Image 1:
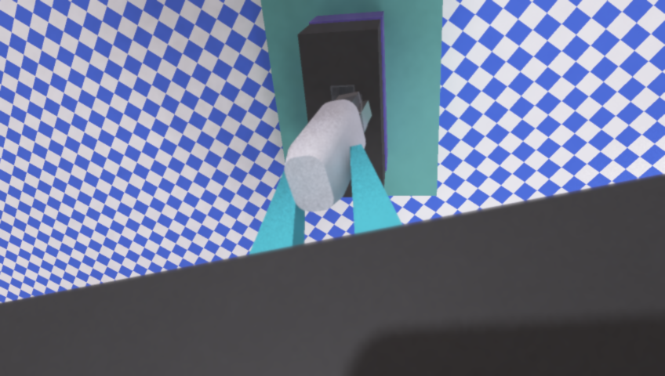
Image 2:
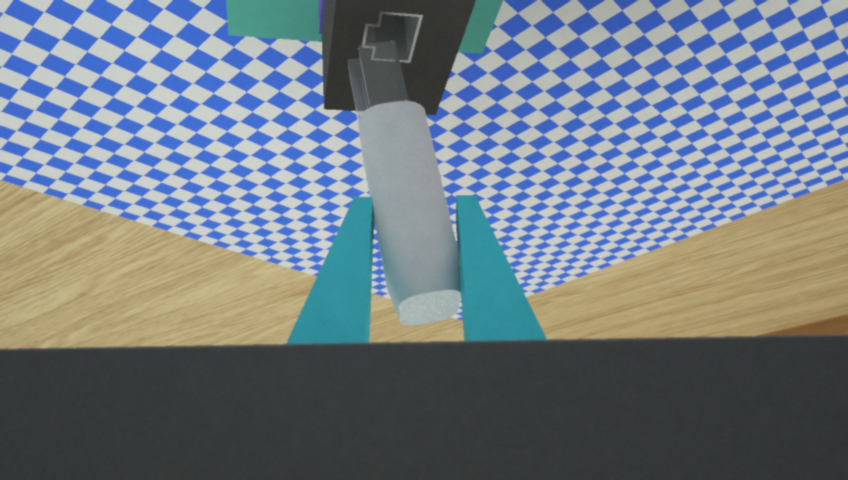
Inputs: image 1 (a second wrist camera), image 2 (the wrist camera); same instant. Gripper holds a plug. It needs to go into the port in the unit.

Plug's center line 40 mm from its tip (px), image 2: x=418, y=257
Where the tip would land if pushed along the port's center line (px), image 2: x=375, y=36
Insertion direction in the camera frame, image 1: [0.14, -0.47, 0.87]
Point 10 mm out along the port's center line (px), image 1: x=340, y=114

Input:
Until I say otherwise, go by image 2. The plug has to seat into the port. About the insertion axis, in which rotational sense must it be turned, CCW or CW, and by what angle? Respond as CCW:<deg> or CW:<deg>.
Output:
CW:11

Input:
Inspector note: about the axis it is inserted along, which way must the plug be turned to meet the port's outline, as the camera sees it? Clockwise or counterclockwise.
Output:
clockwise
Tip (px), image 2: x=377, y=63
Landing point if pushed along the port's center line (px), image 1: x=355, y=104
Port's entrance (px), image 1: x=343, y=104

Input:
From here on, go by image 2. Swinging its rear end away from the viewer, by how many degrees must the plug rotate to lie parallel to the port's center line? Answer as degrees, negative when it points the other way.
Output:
-1
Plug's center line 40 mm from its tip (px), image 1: x=319, y=166
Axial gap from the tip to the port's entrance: 6.5 mm

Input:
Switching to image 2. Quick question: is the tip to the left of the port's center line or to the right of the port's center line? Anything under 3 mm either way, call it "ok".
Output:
Left

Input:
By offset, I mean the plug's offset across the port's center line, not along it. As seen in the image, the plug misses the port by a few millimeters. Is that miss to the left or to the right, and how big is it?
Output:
To the left, 3.8 mm
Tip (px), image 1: x=353, y=110
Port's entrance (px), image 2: x=395, y=38

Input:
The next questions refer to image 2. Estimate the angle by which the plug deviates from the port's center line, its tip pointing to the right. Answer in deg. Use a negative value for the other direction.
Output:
-6
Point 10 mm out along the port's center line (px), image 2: x=399, y=79

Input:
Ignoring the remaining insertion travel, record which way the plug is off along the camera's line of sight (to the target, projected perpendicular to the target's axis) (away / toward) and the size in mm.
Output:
Toward, 0.8 mm

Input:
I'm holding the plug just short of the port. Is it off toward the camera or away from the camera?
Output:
It's off toward the camera.

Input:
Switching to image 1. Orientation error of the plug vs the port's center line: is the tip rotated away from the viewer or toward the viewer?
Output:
Toward

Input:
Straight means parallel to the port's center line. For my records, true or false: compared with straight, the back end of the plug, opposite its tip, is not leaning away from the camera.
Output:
False
